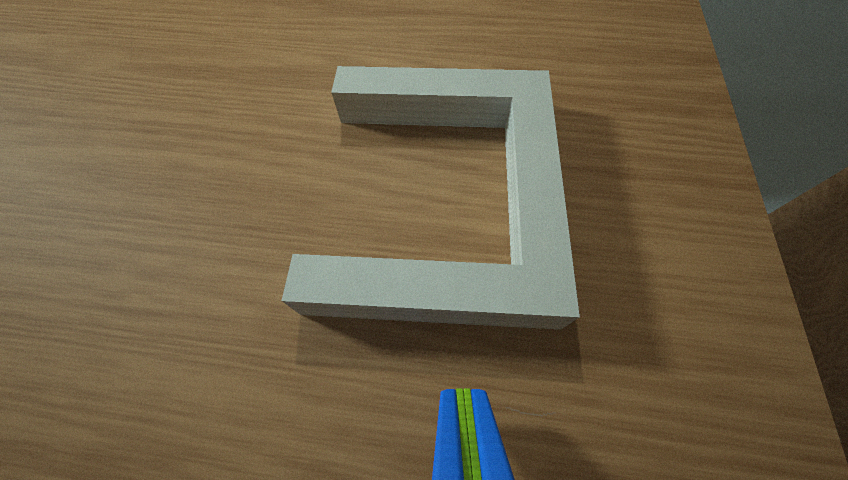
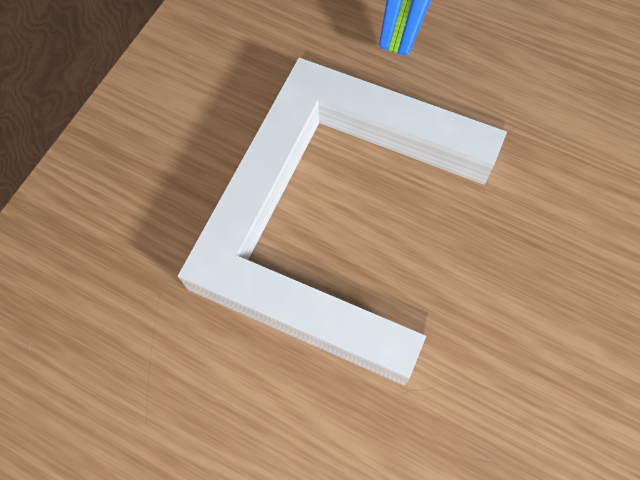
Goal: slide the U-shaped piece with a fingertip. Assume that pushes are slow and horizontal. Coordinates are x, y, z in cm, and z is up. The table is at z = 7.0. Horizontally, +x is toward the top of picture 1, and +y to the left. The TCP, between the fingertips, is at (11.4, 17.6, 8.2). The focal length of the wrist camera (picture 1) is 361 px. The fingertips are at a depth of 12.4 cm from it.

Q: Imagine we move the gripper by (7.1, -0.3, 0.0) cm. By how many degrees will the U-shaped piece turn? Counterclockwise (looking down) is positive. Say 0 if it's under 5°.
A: 0
